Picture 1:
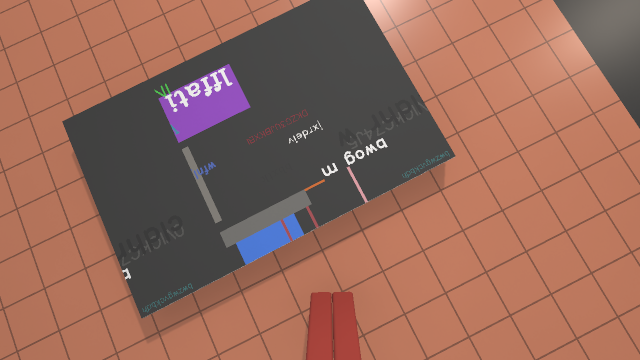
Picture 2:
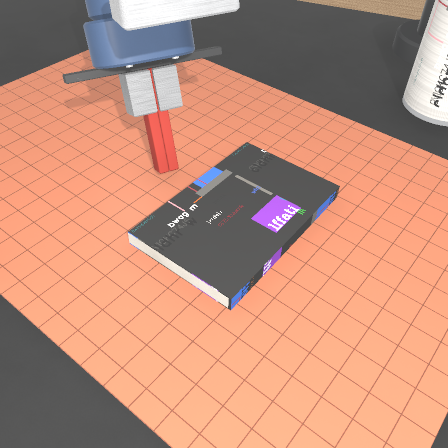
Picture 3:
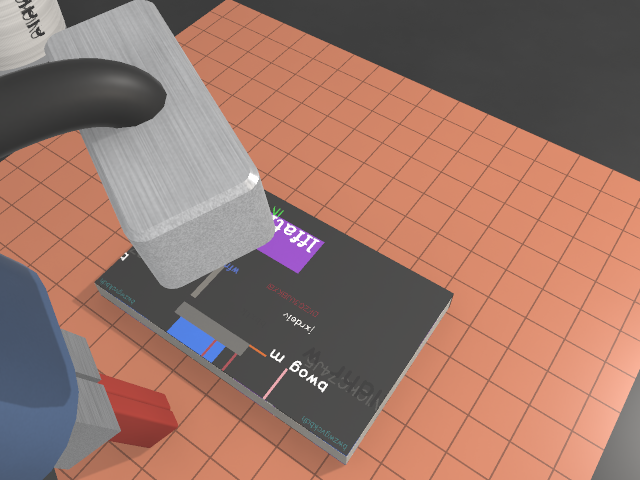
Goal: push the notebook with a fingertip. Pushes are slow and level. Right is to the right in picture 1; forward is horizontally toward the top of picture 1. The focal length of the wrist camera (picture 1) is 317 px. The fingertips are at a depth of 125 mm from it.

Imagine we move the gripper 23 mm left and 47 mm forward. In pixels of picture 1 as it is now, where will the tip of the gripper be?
(276, 189)

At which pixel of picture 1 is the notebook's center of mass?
(256, 141)

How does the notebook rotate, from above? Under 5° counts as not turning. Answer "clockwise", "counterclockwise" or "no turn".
no turn
